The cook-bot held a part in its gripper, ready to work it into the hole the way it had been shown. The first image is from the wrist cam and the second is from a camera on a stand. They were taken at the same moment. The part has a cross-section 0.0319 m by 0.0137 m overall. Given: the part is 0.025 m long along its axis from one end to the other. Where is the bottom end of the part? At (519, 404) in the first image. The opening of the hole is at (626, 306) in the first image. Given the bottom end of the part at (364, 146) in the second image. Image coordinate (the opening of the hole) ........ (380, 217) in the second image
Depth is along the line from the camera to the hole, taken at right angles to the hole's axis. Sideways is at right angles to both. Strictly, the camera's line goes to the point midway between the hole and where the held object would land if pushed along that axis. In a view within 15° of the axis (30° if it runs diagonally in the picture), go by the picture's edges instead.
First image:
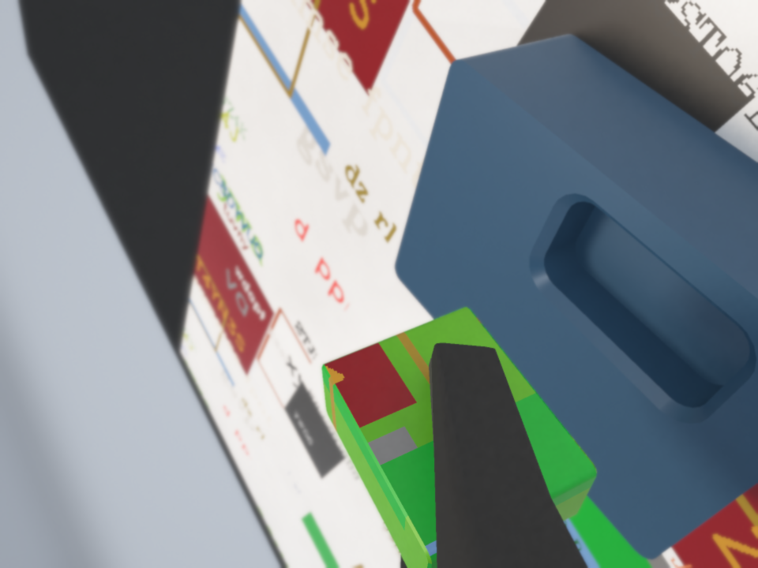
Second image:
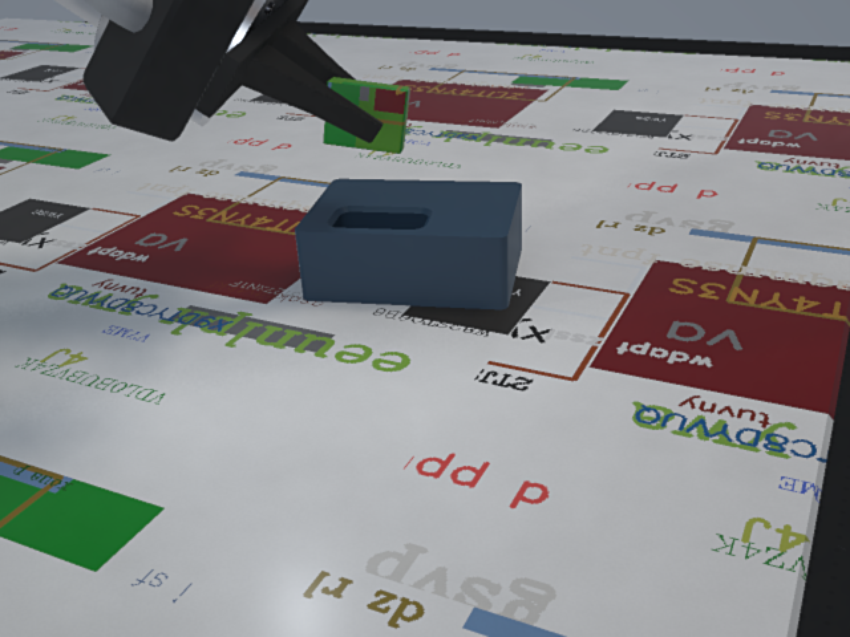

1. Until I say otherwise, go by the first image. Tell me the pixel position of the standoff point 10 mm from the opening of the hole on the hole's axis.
(589, 327)
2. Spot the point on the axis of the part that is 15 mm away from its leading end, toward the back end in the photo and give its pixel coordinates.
(431, 445)
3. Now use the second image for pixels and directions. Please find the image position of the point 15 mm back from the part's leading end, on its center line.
(367, 109)
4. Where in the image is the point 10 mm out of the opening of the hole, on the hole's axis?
(378, 195)
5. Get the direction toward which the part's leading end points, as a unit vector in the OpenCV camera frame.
[-0.11, 0.92, 0.36]
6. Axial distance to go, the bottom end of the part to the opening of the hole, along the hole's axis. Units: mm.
30.7 mm
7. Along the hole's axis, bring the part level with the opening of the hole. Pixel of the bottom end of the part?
(369, 216)
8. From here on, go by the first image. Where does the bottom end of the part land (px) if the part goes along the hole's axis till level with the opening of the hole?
(644, 328)
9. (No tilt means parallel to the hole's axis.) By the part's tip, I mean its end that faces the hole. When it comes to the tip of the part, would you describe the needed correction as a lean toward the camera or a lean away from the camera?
Away
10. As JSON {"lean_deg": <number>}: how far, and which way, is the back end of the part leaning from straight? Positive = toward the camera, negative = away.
{"lean_deg": -10}
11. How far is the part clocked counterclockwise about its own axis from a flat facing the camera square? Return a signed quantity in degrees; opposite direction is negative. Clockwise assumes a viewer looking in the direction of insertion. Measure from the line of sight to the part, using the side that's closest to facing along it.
25
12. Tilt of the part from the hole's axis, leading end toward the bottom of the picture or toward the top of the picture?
down
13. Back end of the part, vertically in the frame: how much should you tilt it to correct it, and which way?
5°, down
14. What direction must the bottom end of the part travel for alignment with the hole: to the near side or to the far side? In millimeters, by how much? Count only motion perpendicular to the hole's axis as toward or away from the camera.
0.5 mm to the far side
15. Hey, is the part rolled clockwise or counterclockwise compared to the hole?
counterclockwise
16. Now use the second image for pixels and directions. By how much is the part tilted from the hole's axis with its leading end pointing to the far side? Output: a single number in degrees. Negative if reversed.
-6
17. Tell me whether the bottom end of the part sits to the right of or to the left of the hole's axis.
left
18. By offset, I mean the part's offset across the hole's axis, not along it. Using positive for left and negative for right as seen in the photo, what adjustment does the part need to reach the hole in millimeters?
-4.3 mm
